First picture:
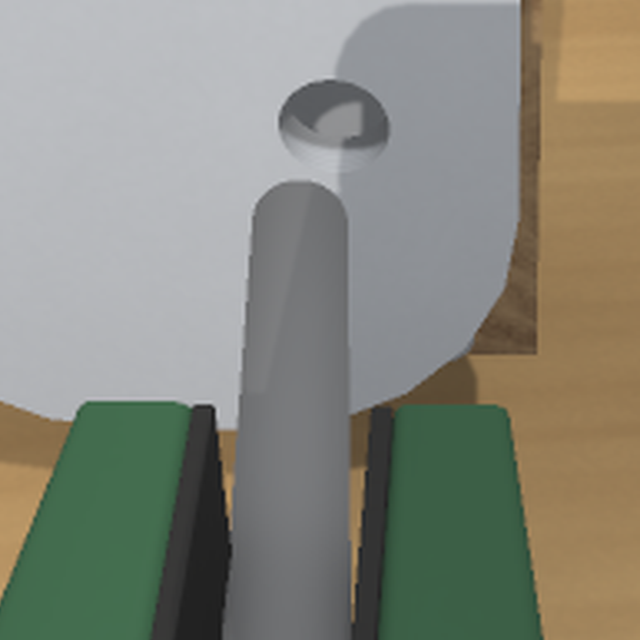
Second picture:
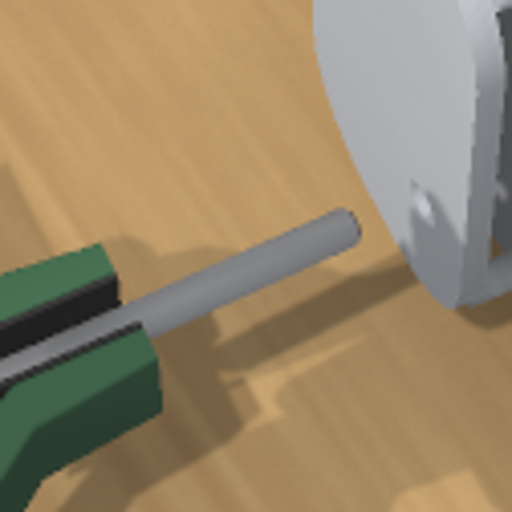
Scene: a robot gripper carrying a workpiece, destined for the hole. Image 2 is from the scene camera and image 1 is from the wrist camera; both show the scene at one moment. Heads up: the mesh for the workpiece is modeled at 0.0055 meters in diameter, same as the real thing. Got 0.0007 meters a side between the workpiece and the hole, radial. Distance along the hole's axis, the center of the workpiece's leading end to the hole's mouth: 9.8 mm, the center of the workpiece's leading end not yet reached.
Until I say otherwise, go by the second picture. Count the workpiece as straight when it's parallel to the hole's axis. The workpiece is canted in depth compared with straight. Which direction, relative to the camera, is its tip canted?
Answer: Away from the camera
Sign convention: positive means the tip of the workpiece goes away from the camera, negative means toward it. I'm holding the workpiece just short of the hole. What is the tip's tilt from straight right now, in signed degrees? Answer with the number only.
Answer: 10
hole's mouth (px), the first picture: [334, 127]
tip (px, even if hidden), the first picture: [300, 217]
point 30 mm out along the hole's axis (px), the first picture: [292, 458]
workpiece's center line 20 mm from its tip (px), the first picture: [294, 402]
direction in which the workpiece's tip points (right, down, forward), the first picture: [-0.09, -0.55, 0.83]
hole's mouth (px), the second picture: [422, 204]
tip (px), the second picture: [353, 224]
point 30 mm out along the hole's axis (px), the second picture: [219, 293]
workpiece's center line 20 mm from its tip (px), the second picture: [223, 283]
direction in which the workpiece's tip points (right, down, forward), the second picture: [0.86, -0.36, 0.37]
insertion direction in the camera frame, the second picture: [0.90, -0.38, 0.21]
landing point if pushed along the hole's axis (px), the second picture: [418, 195]
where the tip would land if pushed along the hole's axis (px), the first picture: [313, 122]
